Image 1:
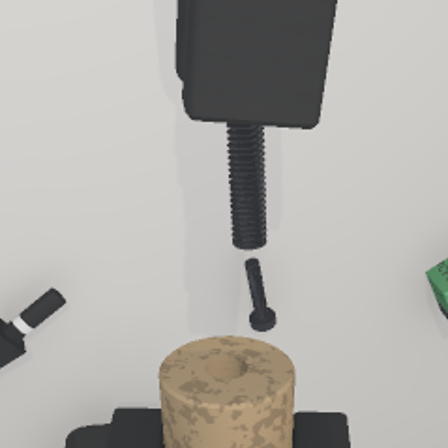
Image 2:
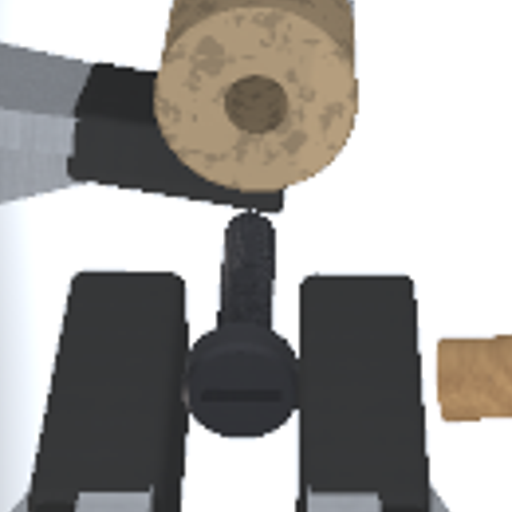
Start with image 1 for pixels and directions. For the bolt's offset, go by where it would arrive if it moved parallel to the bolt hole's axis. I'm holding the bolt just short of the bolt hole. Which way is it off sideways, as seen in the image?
Right.

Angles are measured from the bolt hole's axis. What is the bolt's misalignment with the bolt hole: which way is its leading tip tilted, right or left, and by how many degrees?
Right, 2 degrees

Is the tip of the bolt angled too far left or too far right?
Too far right
